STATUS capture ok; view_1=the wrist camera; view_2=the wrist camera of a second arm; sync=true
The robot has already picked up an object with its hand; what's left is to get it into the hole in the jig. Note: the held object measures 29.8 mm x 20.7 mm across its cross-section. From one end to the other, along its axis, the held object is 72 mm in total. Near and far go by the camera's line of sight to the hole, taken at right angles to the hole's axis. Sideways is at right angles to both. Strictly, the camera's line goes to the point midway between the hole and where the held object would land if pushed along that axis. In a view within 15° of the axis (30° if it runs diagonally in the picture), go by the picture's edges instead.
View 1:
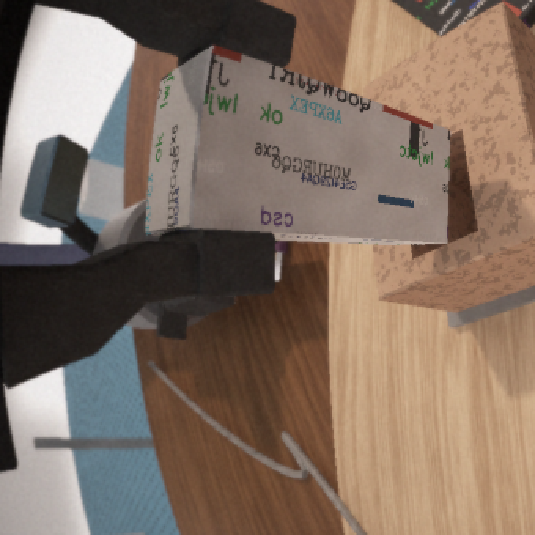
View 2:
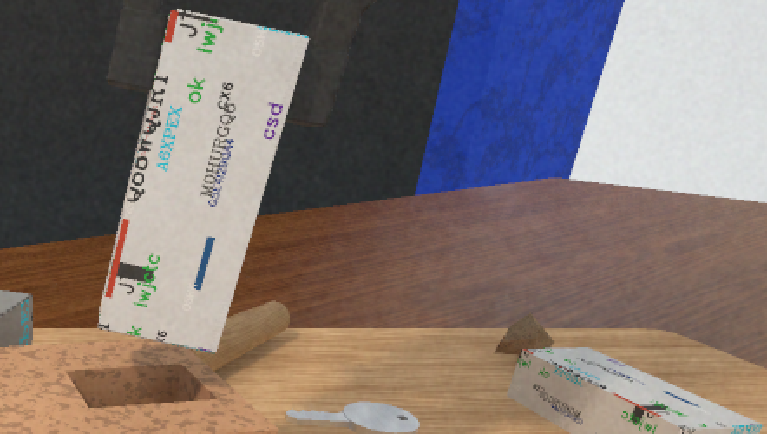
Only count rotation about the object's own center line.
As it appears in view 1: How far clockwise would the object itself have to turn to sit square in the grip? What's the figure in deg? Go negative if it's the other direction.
0
